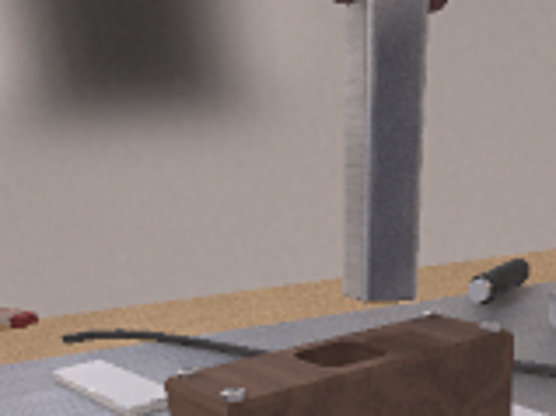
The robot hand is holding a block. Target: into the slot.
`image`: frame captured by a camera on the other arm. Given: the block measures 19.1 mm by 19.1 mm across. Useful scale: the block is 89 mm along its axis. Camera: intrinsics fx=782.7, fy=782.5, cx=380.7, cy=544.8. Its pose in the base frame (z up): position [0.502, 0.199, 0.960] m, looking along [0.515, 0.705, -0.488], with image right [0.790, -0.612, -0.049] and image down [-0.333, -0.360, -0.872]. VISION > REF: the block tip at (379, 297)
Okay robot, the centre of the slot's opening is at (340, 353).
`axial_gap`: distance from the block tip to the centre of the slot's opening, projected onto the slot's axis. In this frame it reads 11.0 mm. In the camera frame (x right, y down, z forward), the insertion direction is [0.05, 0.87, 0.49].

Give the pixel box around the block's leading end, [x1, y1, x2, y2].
[342, 292, 418, 303]
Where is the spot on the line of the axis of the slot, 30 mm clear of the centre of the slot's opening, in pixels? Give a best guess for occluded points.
(332, 246)
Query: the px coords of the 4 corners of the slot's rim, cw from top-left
(285, 354), (349, 338), (396, 352), (330, 370)
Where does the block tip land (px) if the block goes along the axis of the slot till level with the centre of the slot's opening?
(381, 332)
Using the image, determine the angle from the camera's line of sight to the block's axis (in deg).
81.8°
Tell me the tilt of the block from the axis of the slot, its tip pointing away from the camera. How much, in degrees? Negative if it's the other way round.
-3.3
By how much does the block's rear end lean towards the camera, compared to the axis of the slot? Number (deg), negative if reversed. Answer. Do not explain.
-3.3
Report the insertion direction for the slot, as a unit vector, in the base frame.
[0.00, 0.00, -1.00]
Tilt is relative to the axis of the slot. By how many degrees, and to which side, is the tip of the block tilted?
4.3° to the left
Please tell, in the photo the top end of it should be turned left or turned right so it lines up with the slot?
left
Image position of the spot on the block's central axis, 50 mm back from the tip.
(383, 116)
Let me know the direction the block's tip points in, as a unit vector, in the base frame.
[-0.09, 0.00, -1.00]
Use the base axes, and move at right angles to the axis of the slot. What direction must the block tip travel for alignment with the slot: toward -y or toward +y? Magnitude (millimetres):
-y, 10.1 mm
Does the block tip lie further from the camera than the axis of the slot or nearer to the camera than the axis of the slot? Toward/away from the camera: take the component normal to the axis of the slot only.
Further
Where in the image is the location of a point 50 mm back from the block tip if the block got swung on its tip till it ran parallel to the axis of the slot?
(370, 116)
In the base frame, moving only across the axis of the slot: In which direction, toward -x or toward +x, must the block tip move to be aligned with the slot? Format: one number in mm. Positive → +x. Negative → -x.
-23.2
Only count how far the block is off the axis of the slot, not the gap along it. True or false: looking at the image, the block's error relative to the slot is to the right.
True
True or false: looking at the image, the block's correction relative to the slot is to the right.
False
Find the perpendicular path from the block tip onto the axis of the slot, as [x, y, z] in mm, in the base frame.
[-23.2, -10.1, 0.0]
